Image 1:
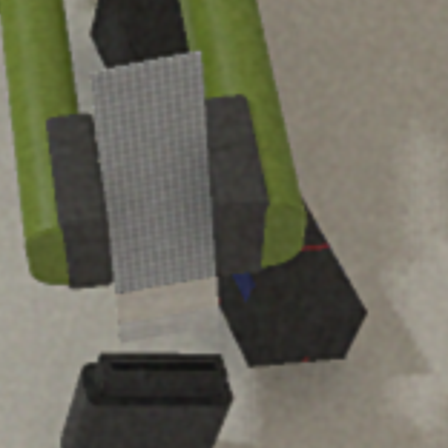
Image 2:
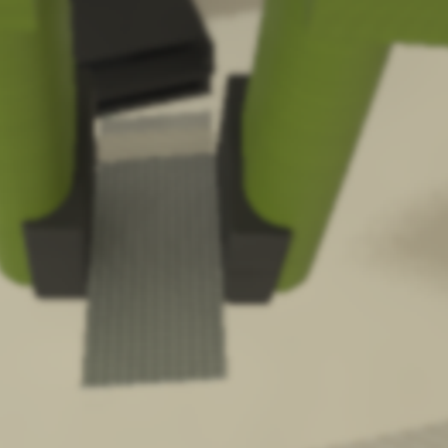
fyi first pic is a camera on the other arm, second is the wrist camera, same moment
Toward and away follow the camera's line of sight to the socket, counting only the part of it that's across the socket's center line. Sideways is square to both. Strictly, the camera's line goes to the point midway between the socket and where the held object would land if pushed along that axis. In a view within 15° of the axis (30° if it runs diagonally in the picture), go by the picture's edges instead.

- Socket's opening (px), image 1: [163, 365]
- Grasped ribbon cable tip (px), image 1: [169, 333]
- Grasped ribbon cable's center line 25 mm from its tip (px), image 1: [158, 206]
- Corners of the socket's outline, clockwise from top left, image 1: [111, 361], [213, 361], [215, 369], [113, 369]
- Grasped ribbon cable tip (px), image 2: [155, 116]
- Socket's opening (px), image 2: [145, 96]
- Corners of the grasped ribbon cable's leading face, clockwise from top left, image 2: [101, 119], [210, 110], [210, 113], [101, 122]
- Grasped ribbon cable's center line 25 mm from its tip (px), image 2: [155, 230]
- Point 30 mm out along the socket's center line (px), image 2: [204, 253]
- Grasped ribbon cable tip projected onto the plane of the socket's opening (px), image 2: [145, 88]
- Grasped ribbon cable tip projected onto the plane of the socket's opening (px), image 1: [161, 357]
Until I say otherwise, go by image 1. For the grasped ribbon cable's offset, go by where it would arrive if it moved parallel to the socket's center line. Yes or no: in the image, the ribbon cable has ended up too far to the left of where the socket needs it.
Yes
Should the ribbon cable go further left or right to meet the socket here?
right
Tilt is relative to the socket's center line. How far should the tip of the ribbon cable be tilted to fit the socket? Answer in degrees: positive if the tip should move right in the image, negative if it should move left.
-17.4°
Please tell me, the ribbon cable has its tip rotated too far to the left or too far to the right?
Too far to the right.
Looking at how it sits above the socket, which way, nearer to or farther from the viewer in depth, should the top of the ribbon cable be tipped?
Toward the viewer
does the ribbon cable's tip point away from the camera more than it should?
no
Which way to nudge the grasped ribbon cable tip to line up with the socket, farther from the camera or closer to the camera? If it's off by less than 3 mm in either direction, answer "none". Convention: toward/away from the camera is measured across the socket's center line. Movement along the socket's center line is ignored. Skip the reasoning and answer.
none
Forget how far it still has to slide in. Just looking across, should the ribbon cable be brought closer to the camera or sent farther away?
closer
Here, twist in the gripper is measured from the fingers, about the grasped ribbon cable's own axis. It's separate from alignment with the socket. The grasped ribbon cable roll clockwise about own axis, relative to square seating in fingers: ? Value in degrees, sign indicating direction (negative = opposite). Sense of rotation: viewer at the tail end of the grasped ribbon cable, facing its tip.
-7.5
